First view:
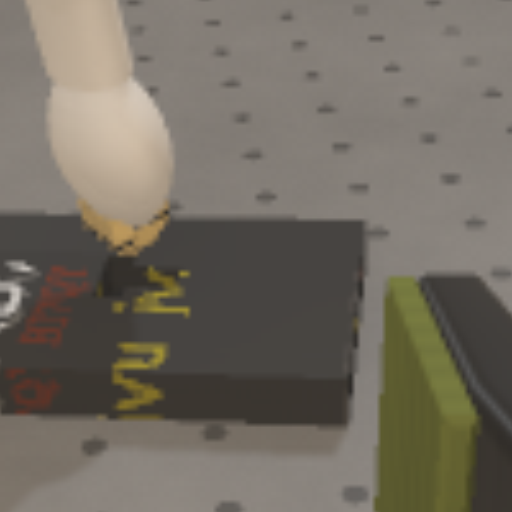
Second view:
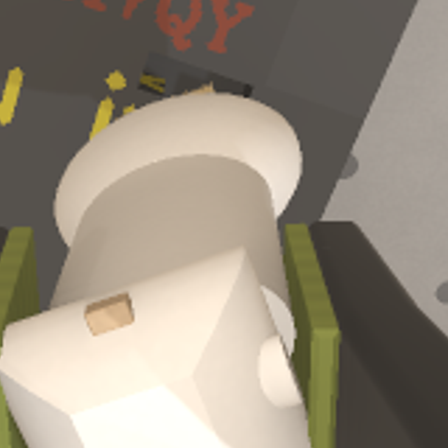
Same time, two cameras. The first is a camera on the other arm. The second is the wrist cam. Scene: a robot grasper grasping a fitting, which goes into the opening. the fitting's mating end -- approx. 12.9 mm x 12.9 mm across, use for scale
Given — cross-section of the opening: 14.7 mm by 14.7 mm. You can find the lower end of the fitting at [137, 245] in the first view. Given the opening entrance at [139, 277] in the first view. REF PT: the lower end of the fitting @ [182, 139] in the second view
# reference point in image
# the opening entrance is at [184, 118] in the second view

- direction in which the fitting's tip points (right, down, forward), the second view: [-0.03, -0.39, 0.92]

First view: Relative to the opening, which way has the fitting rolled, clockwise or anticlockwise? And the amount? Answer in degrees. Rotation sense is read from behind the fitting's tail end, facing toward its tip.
anticlockwise, 39 degrees
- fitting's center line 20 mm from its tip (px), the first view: [111, 149]

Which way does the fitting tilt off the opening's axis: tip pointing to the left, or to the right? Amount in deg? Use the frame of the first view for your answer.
right, 8 degrees

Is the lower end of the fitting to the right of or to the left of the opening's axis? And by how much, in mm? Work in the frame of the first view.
0 mm
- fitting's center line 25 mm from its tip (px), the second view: [177, 192]
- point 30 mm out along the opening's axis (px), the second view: [182, 213]
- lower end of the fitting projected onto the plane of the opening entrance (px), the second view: [183, 120]
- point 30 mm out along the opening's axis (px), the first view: [124, 129]
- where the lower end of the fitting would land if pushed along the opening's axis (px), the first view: [141, 277]
